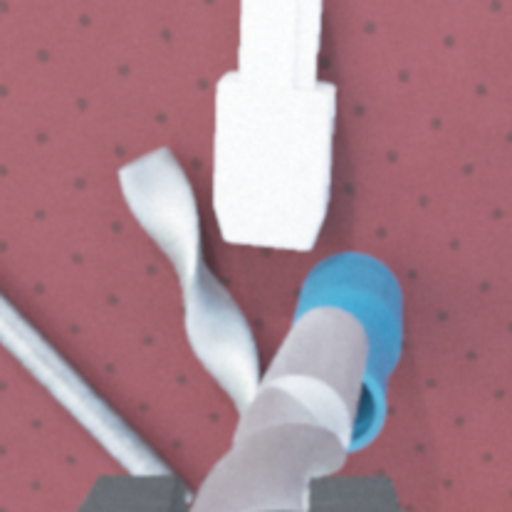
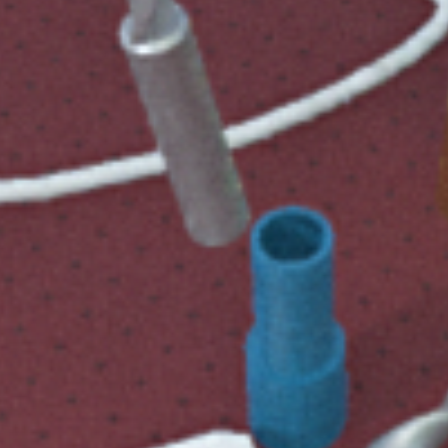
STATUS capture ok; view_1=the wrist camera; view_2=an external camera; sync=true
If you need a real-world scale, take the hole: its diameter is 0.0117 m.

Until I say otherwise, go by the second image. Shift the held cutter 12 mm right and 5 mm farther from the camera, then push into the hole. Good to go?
Not yet. Tilt the held cutter's back end 9.1° right and 3.4° farther from the camera, pivoting on its leading end. Then make that move, and guide it straight in.
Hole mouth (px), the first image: [336, 408]
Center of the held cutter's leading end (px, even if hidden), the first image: [328, 346]
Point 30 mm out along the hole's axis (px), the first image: [324, 494]
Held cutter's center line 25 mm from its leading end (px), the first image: [315, 380]
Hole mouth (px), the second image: [291, 237]
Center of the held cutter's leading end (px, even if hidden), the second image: [219, 224]
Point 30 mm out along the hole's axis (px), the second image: [287, 119]
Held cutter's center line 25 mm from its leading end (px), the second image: [189, 132]
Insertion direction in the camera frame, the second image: [-0.07, 0.76, 0.64]
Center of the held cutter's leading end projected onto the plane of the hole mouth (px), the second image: [222, 263]
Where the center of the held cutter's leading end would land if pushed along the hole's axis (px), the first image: [333, 322]
